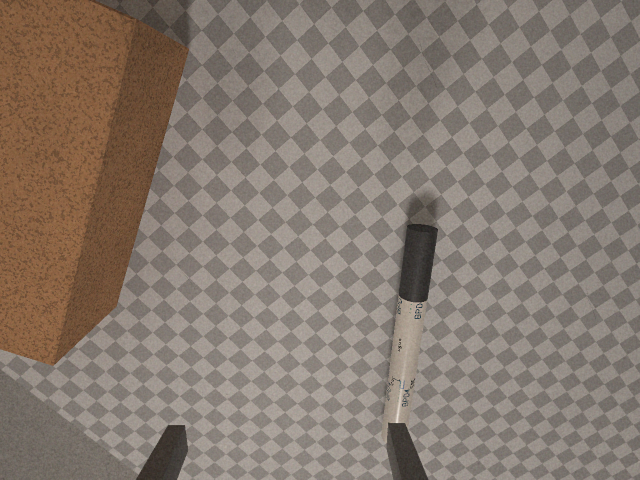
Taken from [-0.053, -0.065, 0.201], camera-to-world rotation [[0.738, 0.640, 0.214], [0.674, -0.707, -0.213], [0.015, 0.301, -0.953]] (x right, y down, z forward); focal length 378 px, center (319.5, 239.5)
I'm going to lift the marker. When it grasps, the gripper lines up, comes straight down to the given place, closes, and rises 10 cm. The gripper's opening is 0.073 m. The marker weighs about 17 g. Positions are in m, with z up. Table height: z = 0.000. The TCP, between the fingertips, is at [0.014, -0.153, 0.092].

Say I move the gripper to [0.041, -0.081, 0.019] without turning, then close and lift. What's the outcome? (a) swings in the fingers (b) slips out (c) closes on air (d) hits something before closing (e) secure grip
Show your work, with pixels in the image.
Open fingertips: [355, 271] and [494, 271]
Their height above the table: 0.019 m
Way in: clear.
Between the pads: nothing. They close 0.003 m short of it.
Answer: c

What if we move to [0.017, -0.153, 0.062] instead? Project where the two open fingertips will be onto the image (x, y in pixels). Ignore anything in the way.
[213, 387] and [379, 386]

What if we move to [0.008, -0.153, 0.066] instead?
[195, 382] and [367, 381]

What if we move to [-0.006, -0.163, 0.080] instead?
[139, 402] and [328, 401]

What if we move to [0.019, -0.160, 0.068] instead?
[205, 410] and [374, 408]

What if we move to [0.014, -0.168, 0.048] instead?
[197, 383] and [348, 382]

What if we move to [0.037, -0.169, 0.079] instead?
[218, 465] and [393, 463]
